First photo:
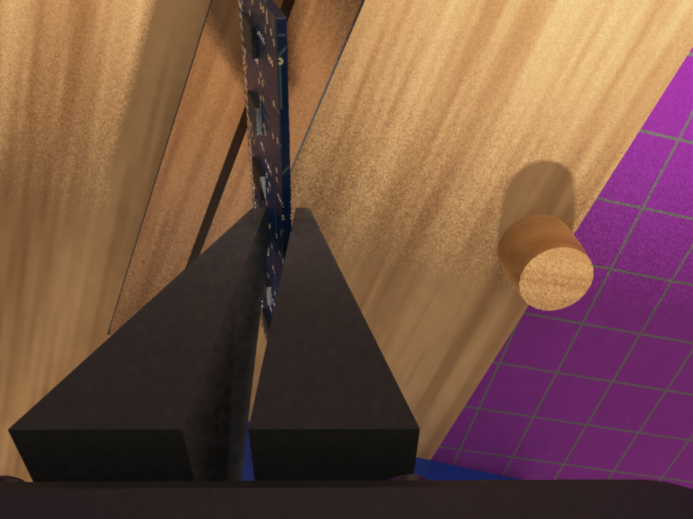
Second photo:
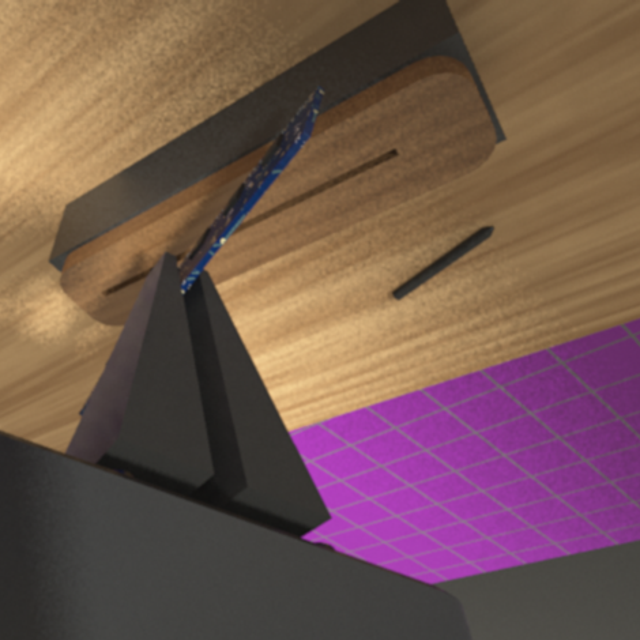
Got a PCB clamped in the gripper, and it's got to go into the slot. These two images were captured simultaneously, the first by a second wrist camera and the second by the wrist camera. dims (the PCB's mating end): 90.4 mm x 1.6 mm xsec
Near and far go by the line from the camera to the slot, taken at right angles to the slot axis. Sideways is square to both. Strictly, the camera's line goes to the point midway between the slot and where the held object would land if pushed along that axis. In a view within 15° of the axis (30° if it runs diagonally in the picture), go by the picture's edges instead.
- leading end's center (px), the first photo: (254, 182)
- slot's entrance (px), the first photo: (226, 170)
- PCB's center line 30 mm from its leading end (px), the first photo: (283, 258)
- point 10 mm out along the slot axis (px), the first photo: (219, 185)
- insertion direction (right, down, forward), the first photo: [-0.04, -0.49, 0.87]
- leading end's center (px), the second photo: (205, 235)
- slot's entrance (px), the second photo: (229, 233)
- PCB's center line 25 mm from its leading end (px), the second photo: (182, 281)
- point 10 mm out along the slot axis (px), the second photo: (228, 258)
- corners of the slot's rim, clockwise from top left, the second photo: (104, 290), (388, 151), (392, 158), (109, 294)
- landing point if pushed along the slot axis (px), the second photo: (207, 219)
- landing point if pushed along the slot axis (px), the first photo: (257, 172)
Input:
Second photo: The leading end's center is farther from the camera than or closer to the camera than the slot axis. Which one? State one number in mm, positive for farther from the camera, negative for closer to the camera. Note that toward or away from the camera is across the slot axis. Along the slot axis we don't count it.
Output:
-4
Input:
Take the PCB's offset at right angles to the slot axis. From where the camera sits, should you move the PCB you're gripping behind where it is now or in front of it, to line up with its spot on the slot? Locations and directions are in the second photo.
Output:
Behind
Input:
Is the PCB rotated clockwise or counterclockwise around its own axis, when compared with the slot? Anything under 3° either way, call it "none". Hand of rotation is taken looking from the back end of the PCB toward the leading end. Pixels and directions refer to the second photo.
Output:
counterclockwise
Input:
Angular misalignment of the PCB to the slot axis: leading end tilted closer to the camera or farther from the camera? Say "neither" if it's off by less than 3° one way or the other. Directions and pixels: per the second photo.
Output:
farther
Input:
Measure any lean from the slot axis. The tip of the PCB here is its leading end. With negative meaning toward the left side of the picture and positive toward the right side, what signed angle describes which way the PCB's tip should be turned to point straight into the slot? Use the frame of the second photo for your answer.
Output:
-10°
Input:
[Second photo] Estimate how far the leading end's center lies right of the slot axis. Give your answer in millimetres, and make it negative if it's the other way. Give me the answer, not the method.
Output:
-6
